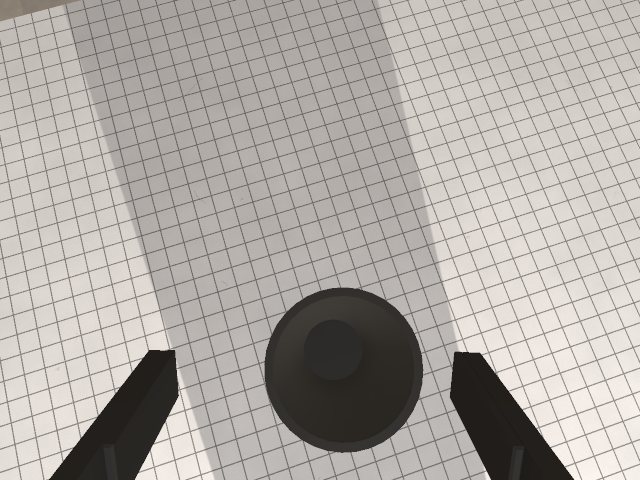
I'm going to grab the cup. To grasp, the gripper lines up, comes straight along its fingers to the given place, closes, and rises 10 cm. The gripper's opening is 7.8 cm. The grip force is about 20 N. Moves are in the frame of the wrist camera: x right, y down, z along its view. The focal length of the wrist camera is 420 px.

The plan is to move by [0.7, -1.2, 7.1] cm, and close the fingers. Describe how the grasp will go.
It's held firmly, and lifts cleanly.

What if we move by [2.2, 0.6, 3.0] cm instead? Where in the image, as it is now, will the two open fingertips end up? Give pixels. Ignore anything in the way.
[268, 361] and [486, 363]

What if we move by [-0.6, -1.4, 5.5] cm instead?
[207, 298] and [395, 299]

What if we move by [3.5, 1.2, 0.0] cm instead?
[302, 413] and [575, 415]

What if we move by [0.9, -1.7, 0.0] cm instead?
[207, 314] and [481, 316]

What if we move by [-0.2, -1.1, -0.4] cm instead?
[166, 338] and [450, 340]

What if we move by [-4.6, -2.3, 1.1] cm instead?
[40, 287] and [291, 289]

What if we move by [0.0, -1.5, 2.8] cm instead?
[204, 304] and [426, 306]
